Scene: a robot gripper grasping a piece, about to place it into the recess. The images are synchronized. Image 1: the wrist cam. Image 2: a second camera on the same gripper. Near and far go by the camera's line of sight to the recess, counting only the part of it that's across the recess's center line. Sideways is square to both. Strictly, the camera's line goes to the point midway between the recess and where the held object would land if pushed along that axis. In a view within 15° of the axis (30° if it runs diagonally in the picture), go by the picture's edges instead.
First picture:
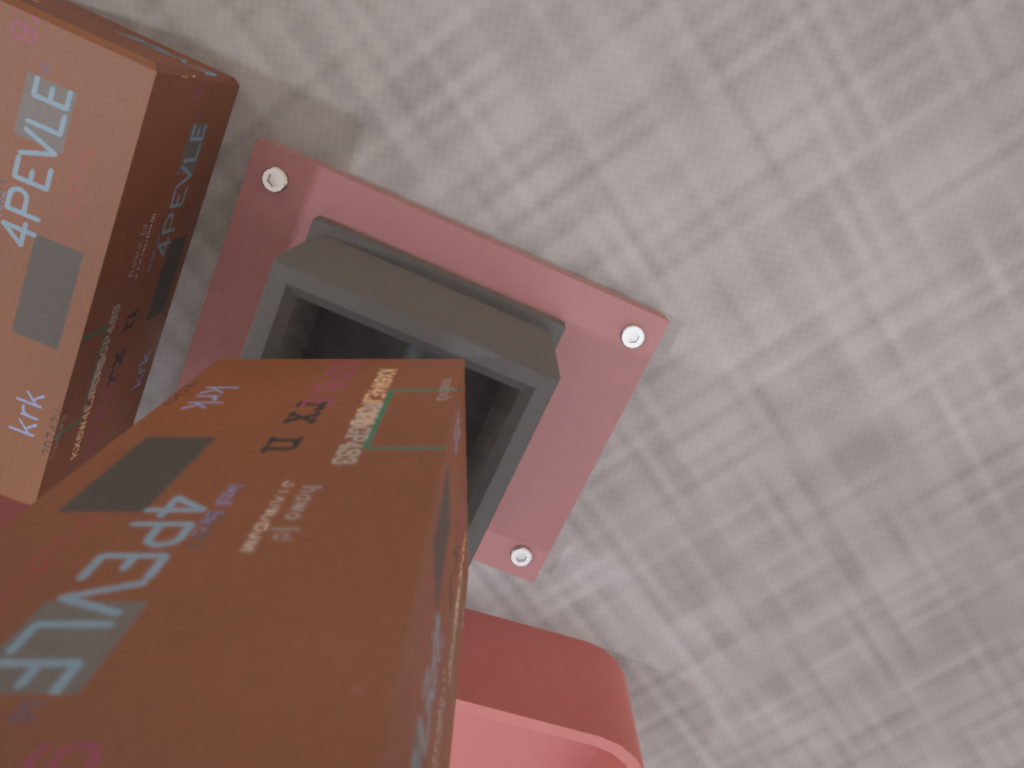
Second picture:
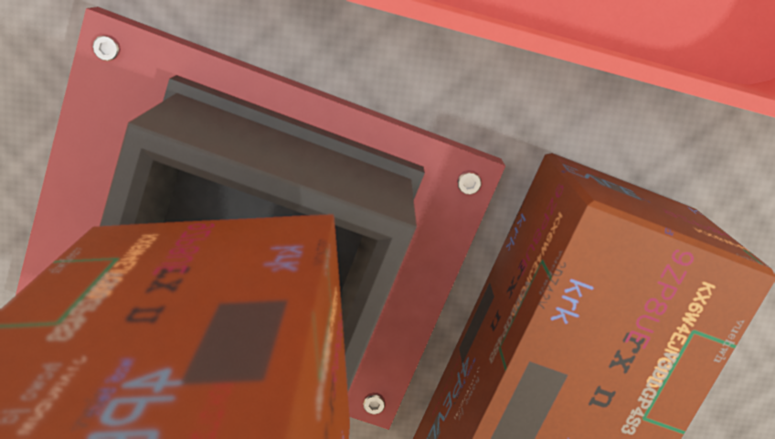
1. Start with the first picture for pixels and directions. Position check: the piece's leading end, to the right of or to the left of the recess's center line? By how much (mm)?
left, 1.0 mm
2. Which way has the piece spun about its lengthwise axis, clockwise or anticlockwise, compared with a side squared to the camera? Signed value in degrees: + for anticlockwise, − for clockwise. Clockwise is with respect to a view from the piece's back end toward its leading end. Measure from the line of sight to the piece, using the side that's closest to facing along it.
26.7
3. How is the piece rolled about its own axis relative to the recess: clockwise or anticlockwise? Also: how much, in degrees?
anticlockwise, 23.9 deg
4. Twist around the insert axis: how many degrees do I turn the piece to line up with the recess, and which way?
23.9°, clockwise
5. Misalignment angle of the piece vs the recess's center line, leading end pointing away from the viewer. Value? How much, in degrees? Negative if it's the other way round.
0.0
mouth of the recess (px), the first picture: [367, 449]
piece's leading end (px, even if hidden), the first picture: [351, 468]
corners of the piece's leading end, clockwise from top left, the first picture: [228, 363], [457, 363], [462, 563], [253, 563]
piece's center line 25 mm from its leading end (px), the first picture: [308, 557]
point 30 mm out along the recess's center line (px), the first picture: [322, 548]
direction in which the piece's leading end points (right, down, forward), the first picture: [0.00, -0.32, 0.95]
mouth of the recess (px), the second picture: [230, 306]
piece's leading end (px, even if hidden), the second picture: [228, 326]
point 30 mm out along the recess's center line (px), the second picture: [182, 410]
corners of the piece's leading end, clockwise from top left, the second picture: [103, 230], [327, 219], [343, 415], [138, 424]
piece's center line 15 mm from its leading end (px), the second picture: [206, 377]
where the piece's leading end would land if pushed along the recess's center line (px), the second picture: [237, 306]
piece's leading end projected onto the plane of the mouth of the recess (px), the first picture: [360, 449]
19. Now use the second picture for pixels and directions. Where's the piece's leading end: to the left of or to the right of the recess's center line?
right
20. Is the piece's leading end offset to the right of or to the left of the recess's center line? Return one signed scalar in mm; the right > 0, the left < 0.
1.0
